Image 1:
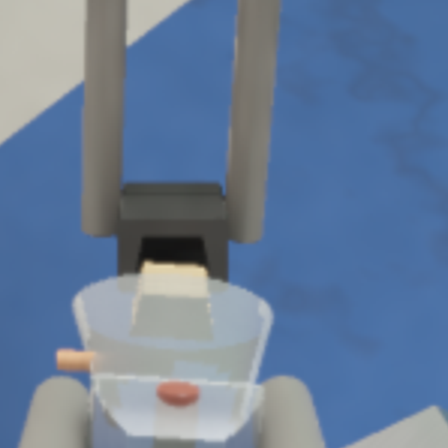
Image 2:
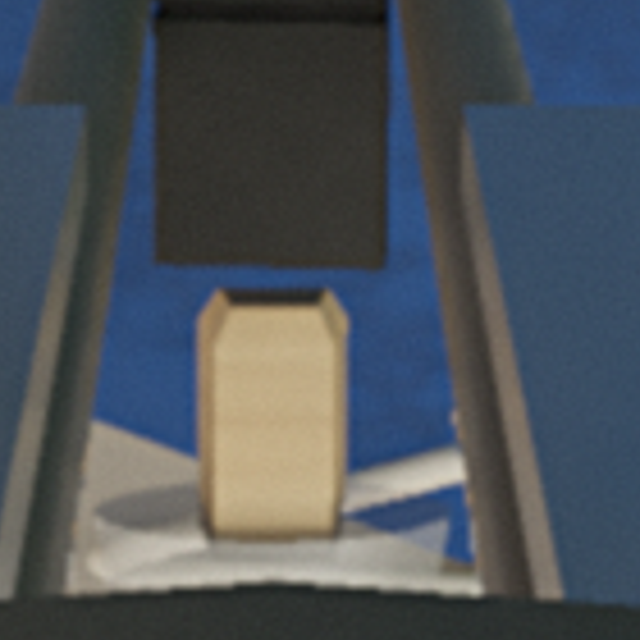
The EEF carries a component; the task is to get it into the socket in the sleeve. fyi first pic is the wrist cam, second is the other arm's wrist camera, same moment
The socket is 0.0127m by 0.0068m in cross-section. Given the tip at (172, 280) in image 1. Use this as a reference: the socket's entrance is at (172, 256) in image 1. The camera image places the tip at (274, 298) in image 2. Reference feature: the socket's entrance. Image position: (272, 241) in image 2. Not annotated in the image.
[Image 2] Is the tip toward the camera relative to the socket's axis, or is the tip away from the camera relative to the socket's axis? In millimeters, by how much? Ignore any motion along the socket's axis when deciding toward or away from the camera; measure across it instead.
away, 2.7 mm

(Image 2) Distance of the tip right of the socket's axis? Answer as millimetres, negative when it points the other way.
0.2

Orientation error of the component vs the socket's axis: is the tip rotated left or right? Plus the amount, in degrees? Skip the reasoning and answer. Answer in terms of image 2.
0°

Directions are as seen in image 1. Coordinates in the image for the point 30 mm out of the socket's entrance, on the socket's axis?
(172, 304)

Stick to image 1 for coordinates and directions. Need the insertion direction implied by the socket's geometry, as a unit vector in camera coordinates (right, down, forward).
[-0.02, -0.31, 0.95]

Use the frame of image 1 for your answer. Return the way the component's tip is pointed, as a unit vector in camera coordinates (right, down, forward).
[-0.02, -0.31, 0.95]

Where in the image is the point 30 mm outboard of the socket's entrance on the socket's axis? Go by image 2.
(270, 587)

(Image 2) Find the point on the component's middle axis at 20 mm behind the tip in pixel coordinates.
(272, 525)

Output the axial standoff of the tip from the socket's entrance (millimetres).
5.8 mm

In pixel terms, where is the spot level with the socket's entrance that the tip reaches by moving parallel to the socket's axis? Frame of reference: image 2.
(274, 230)

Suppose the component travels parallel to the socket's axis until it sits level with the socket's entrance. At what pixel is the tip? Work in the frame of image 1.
(172, 271)
